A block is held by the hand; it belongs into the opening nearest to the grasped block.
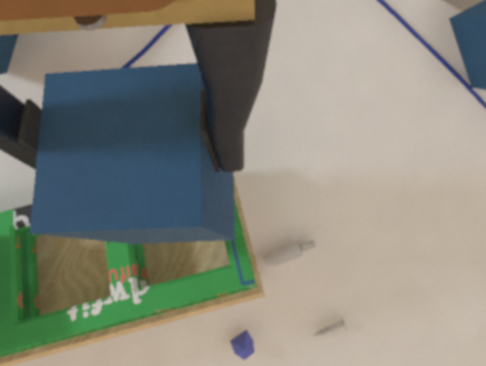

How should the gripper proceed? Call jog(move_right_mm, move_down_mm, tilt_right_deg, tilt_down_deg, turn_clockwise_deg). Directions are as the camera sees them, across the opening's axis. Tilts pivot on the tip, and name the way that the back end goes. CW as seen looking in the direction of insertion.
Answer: jog(-11.6, 12.7, 2, -7, -13)
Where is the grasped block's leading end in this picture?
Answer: [183, 190]
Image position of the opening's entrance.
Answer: [174, 230]
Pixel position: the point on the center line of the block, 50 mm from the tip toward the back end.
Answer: [151, 168]
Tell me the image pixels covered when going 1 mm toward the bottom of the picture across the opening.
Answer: 1.8
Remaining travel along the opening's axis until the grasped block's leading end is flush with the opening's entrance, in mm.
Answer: Hard to tell from this far: about 31 to 56 mm. A closer look would help.
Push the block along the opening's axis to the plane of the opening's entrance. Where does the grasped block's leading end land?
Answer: [196, 208]
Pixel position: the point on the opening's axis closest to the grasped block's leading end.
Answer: [158, 215]
